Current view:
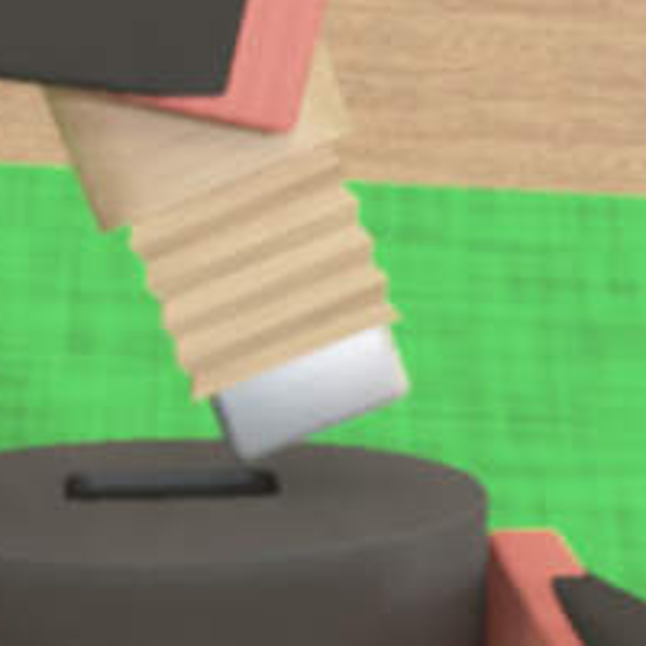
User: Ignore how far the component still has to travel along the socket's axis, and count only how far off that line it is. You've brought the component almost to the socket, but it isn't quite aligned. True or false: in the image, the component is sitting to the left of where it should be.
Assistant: False
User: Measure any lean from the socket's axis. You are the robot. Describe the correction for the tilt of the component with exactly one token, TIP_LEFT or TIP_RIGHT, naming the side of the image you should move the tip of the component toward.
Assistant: TIP_LEFT
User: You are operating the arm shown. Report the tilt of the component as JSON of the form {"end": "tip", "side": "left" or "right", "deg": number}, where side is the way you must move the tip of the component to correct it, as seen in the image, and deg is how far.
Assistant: {"end": "tip", "side": "left", "deg": 21}
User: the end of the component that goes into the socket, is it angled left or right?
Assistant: right
